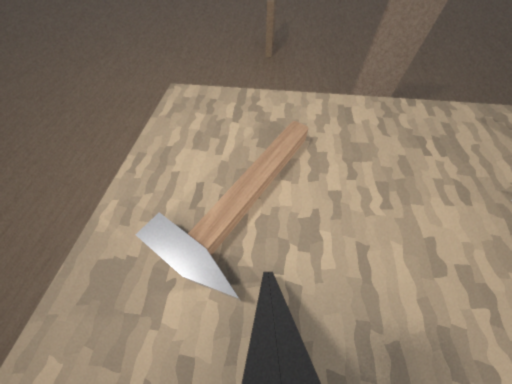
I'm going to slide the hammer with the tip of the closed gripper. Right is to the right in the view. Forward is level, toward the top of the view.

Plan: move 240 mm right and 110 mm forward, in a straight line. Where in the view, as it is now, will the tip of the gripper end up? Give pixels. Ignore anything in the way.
[478, 173]

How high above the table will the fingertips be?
10 mm

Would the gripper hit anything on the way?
No.
